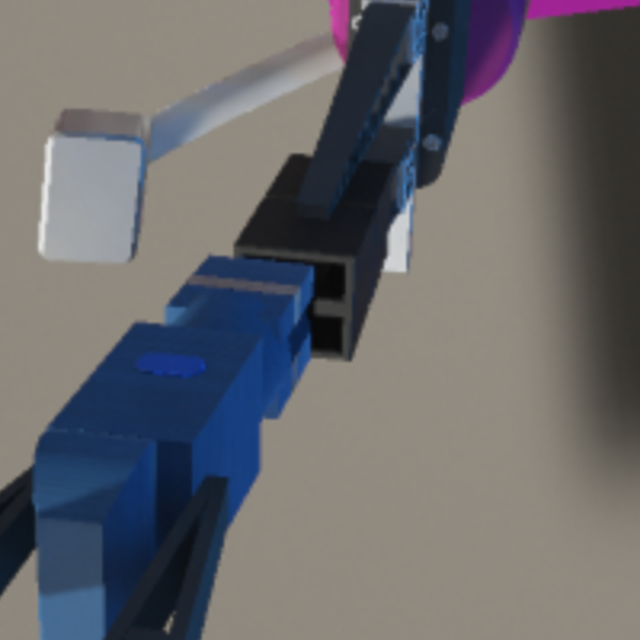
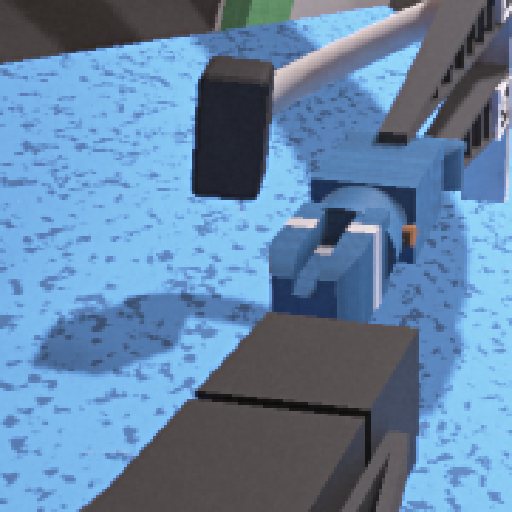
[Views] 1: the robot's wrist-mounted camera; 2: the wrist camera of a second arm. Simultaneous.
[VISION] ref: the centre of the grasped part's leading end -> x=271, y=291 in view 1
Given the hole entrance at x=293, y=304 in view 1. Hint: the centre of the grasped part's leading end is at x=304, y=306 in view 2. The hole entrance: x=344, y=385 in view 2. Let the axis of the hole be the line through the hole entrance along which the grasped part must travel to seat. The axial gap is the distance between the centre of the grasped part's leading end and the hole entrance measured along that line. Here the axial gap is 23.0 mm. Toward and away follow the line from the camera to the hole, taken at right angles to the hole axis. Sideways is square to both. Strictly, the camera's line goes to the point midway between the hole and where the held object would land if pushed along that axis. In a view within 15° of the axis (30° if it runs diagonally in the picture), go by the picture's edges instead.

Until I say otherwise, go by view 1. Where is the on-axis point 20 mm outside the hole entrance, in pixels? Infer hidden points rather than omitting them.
x=264, y=365
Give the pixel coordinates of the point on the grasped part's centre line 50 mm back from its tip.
x=140, y=483
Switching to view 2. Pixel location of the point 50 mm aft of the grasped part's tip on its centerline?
x=390, y=181
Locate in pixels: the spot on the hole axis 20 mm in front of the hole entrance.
x=390, y=317
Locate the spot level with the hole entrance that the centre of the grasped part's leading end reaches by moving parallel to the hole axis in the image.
x=239, y=382
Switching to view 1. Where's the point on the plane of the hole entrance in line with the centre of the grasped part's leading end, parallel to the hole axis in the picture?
x=304, y=227
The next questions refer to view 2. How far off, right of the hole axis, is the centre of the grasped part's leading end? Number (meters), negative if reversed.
-0.0126
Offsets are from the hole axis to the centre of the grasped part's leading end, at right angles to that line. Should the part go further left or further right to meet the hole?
right
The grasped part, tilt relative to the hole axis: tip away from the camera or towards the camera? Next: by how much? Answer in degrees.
away, 1 deg
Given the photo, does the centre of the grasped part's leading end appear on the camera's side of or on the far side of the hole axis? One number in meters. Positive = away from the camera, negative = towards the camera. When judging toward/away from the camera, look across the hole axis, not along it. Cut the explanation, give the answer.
+0.0099
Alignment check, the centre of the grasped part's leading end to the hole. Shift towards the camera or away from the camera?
towards
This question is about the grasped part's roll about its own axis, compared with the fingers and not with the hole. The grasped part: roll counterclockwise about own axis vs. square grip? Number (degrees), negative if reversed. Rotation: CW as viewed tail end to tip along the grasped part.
0
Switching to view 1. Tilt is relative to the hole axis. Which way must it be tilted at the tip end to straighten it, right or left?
left
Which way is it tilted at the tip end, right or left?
right
